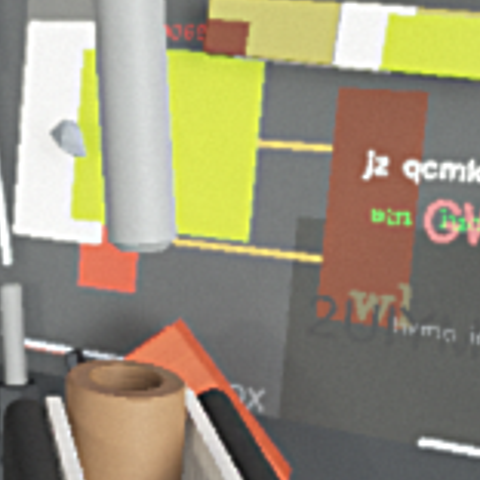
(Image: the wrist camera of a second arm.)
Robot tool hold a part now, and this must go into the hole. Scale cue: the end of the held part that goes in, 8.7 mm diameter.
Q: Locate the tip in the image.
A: (141, 248)

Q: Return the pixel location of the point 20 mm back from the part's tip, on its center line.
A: (132, 86)

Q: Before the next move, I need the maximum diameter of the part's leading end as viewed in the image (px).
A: 49

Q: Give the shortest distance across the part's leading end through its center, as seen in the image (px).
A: 8

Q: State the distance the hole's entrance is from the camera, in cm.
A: 11.7 cm

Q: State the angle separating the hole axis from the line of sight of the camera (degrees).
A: 71

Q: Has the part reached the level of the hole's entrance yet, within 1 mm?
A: No

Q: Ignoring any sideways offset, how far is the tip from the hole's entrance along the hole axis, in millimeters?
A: 17.8 mm

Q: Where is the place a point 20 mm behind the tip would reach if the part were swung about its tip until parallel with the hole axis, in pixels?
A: (149, 86)

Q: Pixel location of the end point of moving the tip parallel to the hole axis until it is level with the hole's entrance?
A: (134, 387)

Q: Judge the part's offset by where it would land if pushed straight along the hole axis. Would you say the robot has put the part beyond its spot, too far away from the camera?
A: No

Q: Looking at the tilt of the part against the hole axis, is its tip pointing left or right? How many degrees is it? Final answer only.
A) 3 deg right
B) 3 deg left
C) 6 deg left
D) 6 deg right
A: D

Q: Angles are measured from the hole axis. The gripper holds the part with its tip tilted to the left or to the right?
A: The tip is tilted to the right.
